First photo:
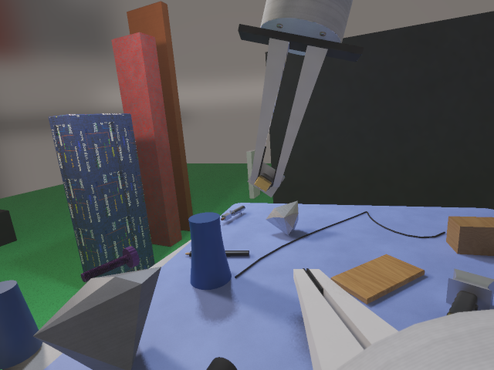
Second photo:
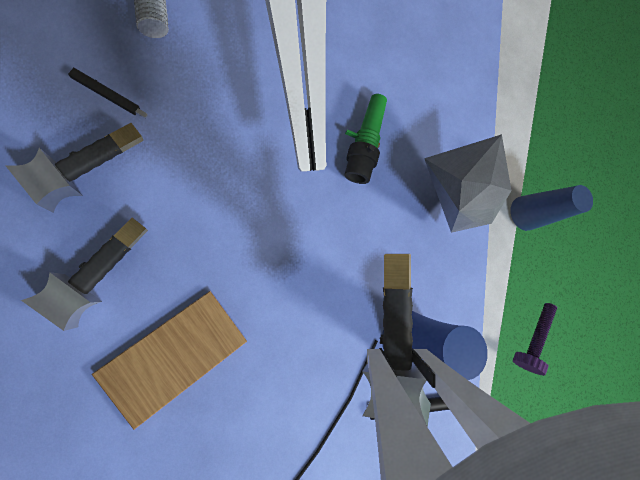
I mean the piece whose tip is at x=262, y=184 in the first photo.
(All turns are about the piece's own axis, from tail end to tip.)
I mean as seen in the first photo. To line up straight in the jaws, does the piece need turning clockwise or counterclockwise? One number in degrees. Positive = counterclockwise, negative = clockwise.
+20
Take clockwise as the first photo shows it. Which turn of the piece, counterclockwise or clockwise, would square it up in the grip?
counterclockwise
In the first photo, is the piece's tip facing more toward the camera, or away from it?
toward
